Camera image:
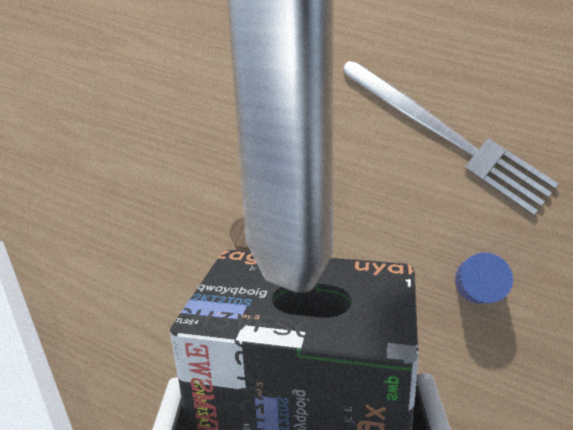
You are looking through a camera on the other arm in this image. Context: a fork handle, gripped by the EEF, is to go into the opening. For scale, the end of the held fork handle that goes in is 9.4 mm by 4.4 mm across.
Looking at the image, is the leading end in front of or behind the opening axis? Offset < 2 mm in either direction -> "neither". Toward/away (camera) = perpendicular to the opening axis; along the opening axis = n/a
in front

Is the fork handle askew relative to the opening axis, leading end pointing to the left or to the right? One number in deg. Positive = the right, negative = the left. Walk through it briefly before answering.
Leading end at [289, 280]
20 mm back along its center line: [281, 76]
If it were straight, that would be at [280, 77]
The difference has a component of 0.6 px to the right
At about 11.93 px/mm, that's 0.6 / 11.93 = 0.1 mm
Its back end leans asin(0.1 / 20) = 0° that way
=> 0

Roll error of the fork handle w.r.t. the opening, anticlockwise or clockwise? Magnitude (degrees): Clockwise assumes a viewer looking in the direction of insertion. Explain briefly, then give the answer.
Across its leading end, its midline runs from [267, 271] to [312, 288]
Matched to the opening, that would run from [262, 277] to [316, 282]
So it's rolled about 24° clockwise
=> clockwise, 24°

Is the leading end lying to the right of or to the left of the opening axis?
left

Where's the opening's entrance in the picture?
[311, 299]

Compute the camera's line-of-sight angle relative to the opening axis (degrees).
54°

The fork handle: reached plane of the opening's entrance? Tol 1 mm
no

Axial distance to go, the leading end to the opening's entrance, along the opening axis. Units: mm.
29.0 mm

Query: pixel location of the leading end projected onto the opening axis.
[308, 158]
